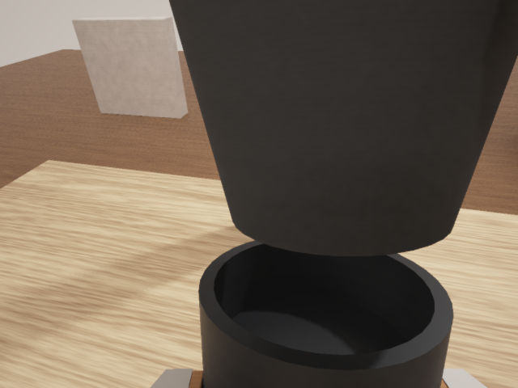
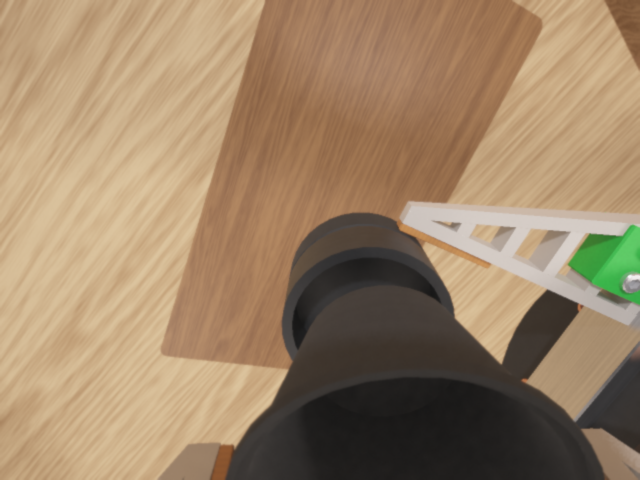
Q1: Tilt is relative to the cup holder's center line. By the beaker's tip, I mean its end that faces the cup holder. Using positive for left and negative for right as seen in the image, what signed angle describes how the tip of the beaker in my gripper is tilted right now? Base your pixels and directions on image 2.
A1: -2.1°
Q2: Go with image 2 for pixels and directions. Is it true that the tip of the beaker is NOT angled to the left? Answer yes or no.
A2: yes
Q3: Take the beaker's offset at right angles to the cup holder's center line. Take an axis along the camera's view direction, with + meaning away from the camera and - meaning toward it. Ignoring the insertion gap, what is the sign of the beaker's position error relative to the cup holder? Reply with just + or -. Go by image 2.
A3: -
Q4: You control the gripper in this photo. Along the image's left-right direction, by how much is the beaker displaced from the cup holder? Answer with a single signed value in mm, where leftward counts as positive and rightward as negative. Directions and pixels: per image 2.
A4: -2 mm
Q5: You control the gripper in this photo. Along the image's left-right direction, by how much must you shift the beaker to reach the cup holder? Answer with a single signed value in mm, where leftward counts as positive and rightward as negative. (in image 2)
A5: +2 mm
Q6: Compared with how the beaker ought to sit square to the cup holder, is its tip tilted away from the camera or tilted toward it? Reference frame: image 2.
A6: Toward it
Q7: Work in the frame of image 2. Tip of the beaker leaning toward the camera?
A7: Yes
